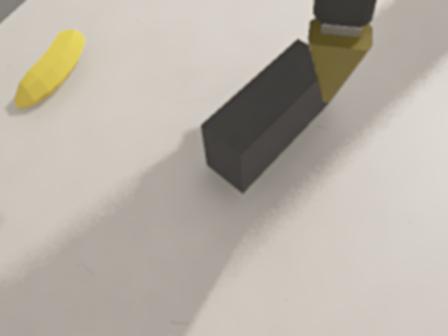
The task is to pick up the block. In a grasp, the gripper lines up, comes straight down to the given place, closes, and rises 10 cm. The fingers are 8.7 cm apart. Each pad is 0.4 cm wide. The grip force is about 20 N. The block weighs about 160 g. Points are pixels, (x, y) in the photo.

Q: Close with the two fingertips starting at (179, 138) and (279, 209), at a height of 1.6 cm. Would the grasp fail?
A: No.
